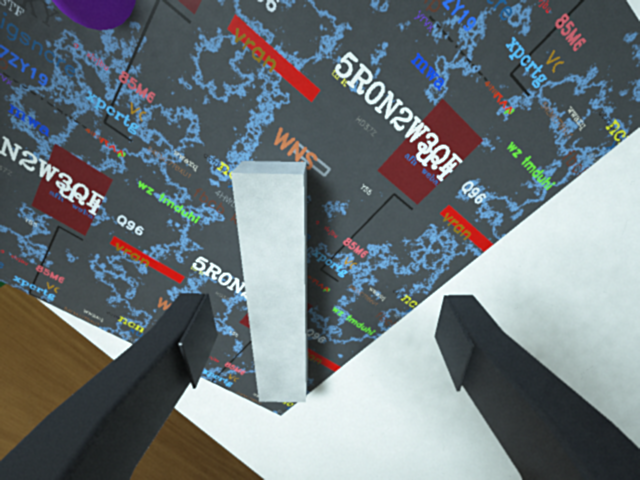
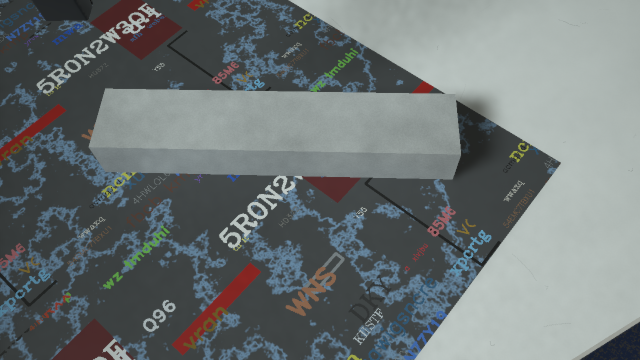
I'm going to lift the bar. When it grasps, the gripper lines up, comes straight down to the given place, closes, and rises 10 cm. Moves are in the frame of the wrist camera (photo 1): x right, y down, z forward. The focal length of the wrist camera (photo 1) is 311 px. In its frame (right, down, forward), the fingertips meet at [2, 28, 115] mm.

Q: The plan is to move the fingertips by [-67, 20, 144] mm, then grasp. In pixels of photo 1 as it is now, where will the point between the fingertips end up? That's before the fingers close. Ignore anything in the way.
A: [241, 297]

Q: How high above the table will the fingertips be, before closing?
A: 9 mm

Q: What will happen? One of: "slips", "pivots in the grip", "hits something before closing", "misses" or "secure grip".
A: hits something before closing

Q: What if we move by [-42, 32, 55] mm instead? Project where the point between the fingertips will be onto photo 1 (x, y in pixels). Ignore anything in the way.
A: [247, 350]

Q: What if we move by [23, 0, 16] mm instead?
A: [378, 306]

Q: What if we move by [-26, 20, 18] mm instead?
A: [262, 352]

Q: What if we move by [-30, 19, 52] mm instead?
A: [267, 327]
